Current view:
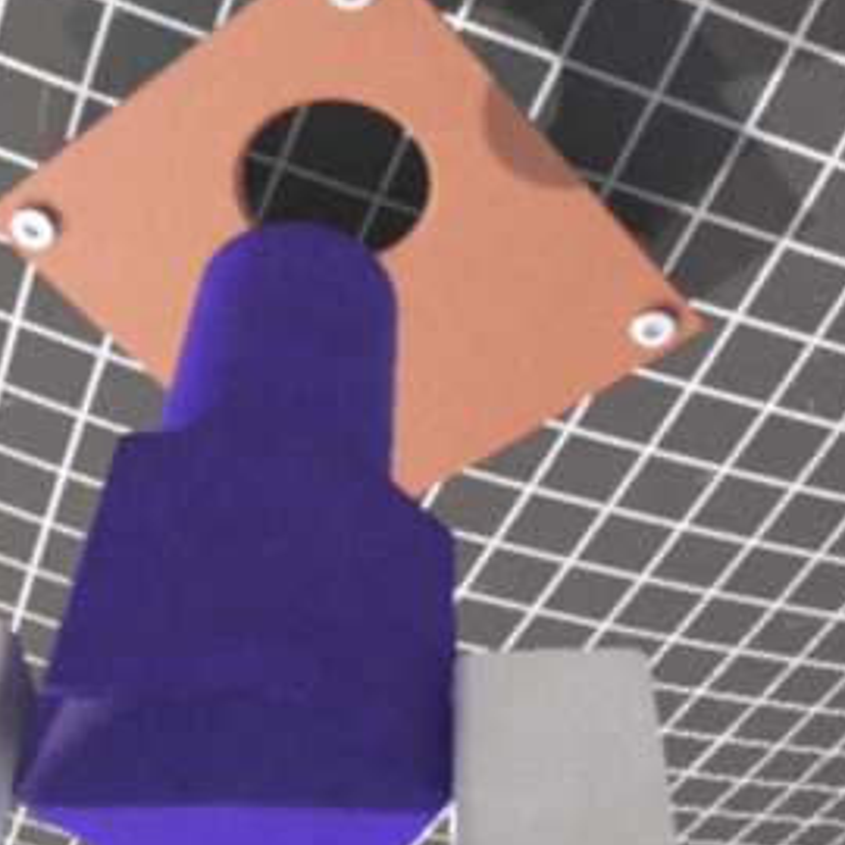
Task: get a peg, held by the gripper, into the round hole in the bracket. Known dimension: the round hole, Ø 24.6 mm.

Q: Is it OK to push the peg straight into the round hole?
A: No. Shift the peg 2.4 mm right and 2.5 mm farther from the camera. Then push it straight in.
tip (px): (297, 306)
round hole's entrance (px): (335, 187)
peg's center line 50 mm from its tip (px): (239, 689)
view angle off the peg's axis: 36.7°
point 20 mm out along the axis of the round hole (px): (323, 275)
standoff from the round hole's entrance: 29.9 mm
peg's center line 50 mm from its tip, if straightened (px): (239, 689)
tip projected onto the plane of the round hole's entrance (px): (319, 168)
